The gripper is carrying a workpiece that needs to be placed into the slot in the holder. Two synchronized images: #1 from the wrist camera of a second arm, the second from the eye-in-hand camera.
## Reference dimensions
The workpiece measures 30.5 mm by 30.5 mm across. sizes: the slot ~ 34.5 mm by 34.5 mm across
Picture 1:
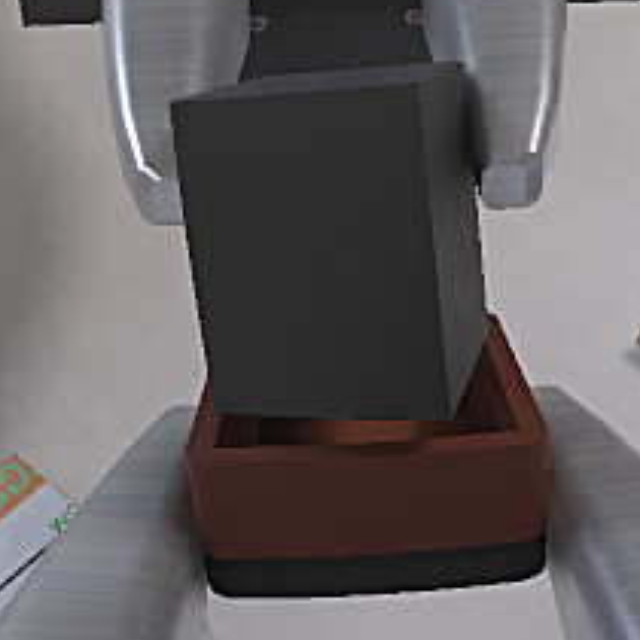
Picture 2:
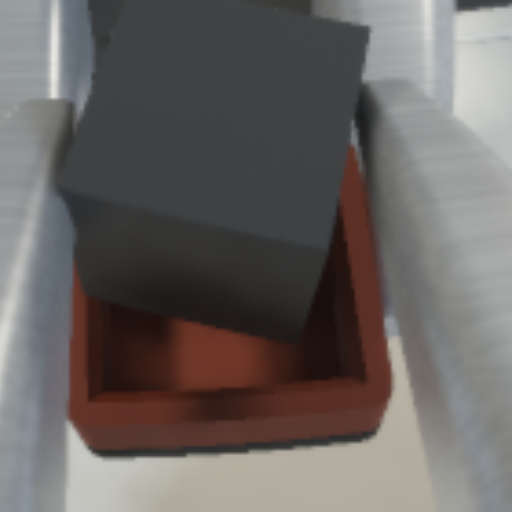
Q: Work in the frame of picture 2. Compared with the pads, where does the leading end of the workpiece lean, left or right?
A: left
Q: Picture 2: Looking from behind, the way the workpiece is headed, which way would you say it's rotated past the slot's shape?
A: Clockwise.
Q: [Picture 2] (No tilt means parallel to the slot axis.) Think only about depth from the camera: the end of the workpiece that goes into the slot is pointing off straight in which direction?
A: Away from the camera
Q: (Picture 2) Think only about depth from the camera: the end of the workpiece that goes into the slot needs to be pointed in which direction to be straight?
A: Toward the camera
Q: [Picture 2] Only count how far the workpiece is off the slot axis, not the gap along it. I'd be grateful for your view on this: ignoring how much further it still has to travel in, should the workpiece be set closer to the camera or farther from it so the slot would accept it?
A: closer
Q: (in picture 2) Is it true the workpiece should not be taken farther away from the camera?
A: Yes
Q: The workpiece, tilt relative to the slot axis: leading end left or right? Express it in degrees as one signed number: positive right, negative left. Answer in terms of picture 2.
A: -3
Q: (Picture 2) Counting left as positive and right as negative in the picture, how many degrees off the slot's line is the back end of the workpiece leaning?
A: -3°
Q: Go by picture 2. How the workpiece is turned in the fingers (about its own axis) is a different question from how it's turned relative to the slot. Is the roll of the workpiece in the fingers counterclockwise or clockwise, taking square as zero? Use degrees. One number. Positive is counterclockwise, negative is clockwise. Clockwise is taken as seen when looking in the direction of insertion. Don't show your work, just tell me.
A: -17
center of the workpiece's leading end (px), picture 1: (362, 371)
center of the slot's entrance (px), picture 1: (362, 377)
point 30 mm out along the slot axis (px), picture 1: (350, 177)
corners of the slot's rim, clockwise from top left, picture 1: (253, 335), (465, 324), (501, 424), (230, 439)
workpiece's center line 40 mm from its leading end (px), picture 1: (328, 81)
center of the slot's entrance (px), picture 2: (217, 276)
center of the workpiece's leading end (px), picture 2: (214, 229)
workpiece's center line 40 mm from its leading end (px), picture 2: (221, 107)
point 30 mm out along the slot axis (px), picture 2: (209, 188)
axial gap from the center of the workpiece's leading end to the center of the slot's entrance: 3.8 mm
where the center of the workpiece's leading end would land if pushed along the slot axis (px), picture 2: (215, 239)
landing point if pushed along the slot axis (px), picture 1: (363, 396)
